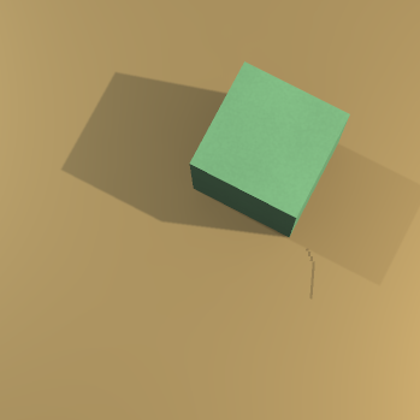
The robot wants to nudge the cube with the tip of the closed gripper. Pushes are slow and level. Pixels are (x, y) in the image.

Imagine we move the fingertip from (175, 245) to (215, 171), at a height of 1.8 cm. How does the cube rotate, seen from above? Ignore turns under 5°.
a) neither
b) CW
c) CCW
b
